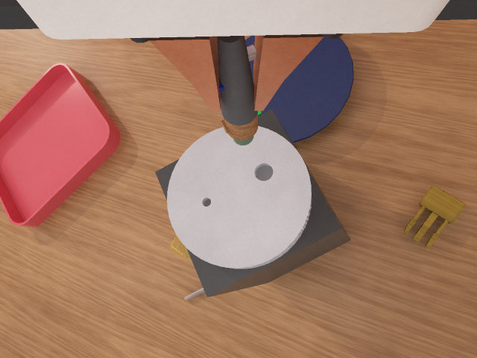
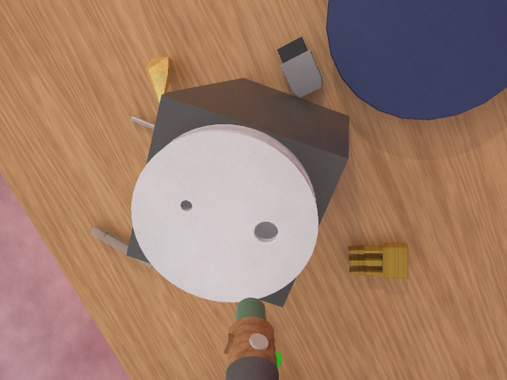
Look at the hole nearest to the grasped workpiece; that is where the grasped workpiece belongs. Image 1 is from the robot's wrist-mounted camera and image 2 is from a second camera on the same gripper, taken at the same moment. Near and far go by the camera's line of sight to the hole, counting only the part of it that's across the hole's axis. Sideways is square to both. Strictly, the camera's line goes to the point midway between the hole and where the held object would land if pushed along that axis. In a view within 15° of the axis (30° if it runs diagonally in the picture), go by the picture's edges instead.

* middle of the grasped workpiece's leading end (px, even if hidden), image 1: x=243, y=136
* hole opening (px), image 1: x=263, y=171
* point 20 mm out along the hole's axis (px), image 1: x=258, y=159
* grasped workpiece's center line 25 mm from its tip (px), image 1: x=239, y=104
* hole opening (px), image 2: x=266, y=232
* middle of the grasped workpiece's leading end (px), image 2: x=250, y=308
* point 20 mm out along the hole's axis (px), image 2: x=262, y=258
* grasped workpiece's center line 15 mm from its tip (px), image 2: x=251, y=350
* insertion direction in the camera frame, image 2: [0.11, -0.37, 0.92]
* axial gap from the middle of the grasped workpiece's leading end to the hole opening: 49.0 mm
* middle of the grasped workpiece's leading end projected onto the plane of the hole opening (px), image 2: x=263, y=230
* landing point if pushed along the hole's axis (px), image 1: x=261, y=172
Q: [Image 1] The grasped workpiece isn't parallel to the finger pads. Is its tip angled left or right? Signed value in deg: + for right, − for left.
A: +3
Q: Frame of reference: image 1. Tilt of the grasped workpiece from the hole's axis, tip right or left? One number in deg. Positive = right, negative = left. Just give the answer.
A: -8
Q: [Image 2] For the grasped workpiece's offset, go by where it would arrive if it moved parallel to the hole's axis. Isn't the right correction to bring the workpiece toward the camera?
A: No
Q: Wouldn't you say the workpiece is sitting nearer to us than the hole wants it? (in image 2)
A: Yes
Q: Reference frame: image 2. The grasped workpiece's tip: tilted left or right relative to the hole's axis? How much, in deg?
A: 7 deg left
